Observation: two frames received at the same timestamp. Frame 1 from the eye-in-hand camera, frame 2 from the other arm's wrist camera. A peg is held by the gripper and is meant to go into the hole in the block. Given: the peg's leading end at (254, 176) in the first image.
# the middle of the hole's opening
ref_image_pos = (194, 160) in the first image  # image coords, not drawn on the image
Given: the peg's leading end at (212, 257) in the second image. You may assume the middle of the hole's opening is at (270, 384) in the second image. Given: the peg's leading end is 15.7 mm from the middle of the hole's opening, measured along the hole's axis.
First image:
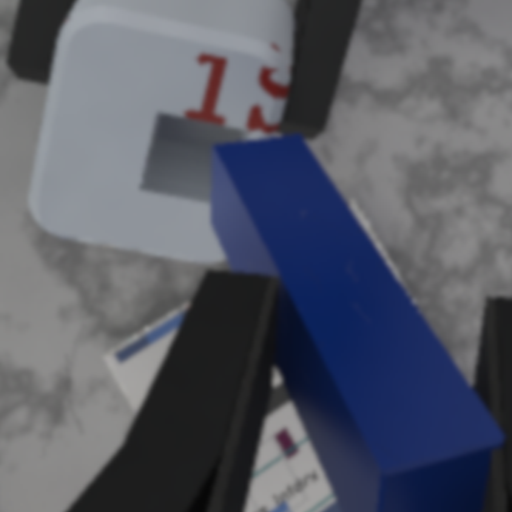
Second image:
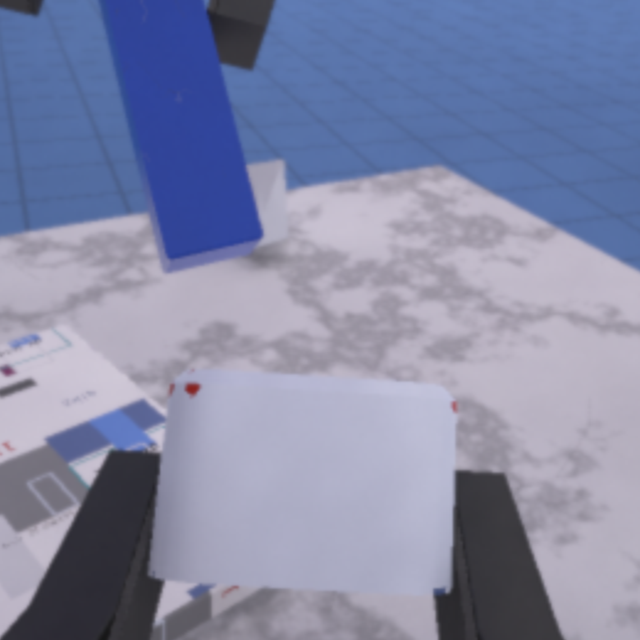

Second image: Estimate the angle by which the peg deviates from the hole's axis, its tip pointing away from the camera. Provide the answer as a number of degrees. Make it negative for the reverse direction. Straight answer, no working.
3
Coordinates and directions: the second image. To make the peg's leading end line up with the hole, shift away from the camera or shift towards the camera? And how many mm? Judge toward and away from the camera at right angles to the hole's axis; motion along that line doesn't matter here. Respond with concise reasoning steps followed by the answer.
The second image: tip at (212, 257), hole at (270, 384)
The first image: tip at (254, 176), hole at (194, 160)
Let g be the gap along the axis, d the offset away from the second image's camera, and s the offset to the right in the second image
s ≈ -9.5 mm
In the second image it looks 16.2 mm out along the axis: 1.0 g - 0.07 d = 16.2
In the first image it looks 0.6 mm out along the axis: 0.52 g + 0.85 d + 0.06 s = 0.6
Solving: g = 15.6 mm, d = -8.2 mm
Answer: away, 8.2 mm
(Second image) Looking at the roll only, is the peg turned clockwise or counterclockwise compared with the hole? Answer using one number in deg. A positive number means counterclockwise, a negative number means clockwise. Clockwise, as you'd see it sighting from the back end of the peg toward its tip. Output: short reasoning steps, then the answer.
Across its tip, its midline runs from (168, 267) to (255, 247)
Matched to the hole, that would run from (168, 268) to (255, 245)
So it's rolled about 11° counterclockwise
Answer: 11
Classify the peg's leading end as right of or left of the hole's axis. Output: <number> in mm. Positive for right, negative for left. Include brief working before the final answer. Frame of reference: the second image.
Tip at (212, 257), hole at (270, 384)
Gap along the axis ≈ 15.7 mm
Pushed straight in, it lands at (199, 375)
Its miss has a component of 70.9 px left
Scale that way ≈ 7.48 px/mm
Offset = 70.9 / 7.48 = 9.5 mm
Answer: -9.5
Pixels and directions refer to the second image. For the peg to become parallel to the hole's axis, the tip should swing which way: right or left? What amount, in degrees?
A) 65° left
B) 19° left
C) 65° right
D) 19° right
B
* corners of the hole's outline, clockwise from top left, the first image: (156, 111), (249, 130), (229, 207), (139, 189)
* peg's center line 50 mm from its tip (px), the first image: (386, 412)
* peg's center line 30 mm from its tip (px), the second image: (161, 50)
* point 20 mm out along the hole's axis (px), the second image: (282, 244)
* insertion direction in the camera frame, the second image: [-0.06, 0.96, -0.27]
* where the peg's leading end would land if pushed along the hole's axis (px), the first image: (261, 123)
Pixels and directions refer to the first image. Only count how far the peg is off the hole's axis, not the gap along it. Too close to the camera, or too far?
Too close.
